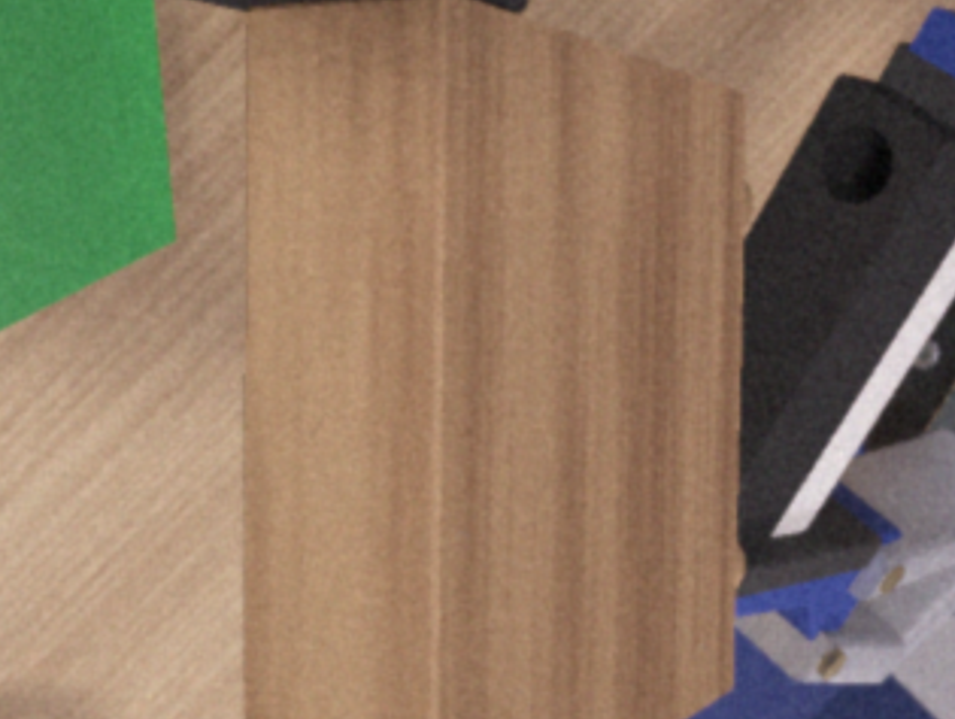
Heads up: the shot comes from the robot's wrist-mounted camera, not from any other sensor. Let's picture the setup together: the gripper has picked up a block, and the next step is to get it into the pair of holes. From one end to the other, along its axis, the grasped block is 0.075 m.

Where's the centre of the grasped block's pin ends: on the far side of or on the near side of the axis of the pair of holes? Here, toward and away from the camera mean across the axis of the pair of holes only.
far side
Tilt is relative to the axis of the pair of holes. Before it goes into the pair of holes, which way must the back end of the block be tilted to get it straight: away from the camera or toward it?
The back end must be tilted 13° away from the camera.
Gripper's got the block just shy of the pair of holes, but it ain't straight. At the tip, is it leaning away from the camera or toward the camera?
Away
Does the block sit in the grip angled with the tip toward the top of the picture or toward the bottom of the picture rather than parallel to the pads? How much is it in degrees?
up, 1°
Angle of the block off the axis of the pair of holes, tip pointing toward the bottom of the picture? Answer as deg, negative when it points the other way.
-1
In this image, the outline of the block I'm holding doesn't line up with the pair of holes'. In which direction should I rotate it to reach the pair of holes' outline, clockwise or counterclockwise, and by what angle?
Clockwise, 32°.
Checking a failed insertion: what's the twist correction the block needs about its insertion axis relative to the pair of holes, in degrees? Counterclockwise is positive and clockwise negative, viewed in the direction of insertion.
-32°
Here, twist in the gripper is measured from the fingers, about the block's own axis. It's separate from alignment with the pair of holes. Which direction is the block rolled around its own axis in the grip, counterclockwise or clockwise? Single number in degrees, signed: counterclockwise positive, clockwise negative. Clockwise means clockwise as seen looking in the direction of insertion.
-2
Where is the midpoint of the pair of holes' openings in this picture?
(764, 321)
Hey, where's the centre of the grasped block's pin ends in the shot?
(716, 384)
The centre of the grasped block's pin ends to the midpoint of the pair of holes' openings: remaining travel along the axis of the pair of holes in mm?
2.8 mm
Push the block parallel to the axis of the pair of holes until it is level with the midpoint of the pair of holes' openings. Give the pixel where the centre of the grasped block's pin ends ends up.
(730, 383)
